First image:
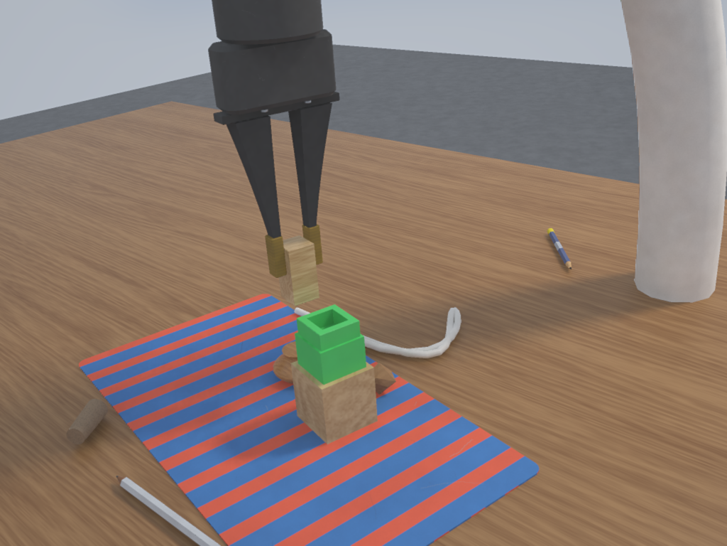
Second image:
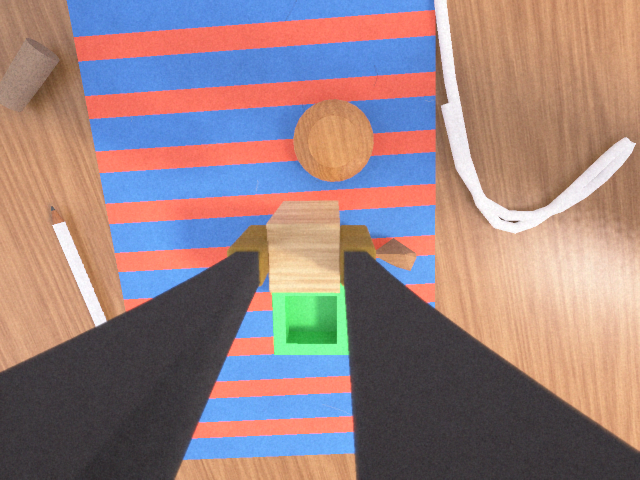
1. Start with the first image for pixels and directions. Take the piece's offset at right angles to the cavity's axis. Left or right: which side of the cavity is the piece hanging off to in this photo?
left
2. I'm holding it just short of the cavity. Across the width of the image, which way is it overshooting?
To the left.
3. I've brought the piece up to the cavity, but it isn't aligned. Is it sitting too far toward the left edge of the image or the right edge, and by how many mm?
The left edge, 19.1 mm
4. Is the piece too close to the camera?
No.
